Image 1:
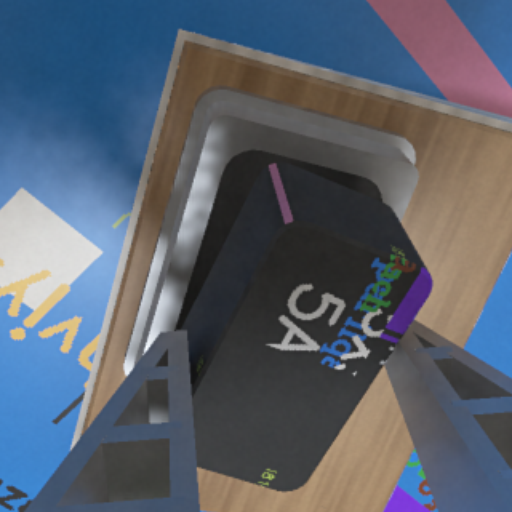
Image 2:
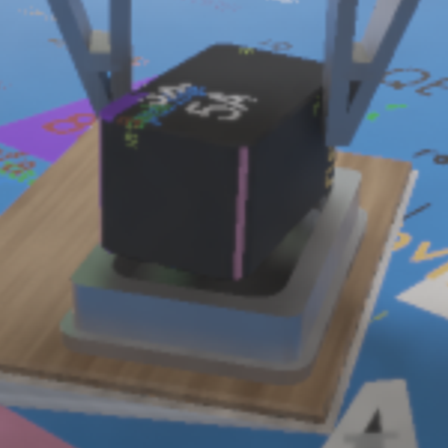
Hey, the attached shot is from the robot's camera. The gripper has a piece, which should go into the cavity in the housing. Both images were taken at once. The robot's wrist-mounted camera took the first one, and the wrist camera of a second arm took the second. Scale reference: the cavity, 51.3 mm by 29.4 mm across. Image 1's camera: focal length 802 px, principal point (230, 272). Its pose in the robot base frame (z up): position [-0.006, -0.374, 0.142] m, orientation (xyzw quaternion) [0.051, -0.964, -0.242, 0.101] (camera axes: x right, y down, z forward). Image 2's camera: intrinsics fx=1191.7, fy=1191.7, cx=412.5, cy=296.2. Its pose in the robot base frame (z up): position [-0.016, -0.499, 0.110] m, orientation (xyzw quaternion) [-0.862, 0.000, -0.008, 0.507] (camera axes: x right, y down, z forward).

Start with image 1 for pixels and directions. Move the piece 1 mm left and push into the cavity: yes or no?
No. Twist the piece 8.0 degrees counterclockwise, as seen from its back end. Then make that move, and push it straight in.

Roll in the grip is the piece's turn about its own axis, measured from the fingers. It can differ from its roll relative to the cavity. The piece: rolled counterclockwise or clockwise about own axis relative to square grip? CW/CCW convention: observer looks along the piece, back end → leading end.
clockwise

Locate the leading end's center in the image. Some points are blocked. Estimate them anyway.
(275, 295)

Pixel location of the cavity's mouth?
(268, 291)

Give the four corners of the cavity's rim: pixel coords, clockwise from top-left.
(231, 142), (391, 184), (298, 414), (157, 387)

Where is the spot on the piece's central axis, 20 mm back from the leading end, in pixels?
(289, 358)

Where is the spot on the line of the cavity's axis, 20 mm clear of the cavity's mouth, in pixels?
(283, 350)

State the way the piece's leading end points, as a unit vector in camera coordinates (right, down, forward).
[-0.07, -0.49, 0.87]

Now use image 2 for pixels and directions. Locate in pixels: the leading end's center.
(225, 214)

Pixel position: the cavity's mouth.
(231, 220)

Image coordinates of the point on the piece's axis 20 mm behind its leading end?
(230, 108)

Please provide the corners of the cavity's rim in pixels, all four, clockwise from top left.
(194, 155), (338, 176), (278, 302), (101, 274)

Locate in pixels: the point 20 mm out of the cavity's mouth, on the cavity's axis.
(235, 116)

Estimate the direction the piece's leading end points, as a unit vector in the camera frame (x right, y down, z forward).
[-0.12, 0.88, 0.46]

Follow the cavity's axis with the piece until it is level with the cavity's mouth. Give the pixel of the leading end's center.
(224, 219)

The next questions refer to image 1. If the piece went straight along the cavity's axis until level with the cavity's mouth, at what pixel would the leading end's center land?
(274, 292)

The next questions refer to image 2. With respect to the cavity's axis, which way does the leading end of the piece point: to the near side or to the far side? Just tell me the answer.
near side

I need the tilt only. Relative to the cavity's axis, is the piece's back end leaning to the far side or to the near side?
far side
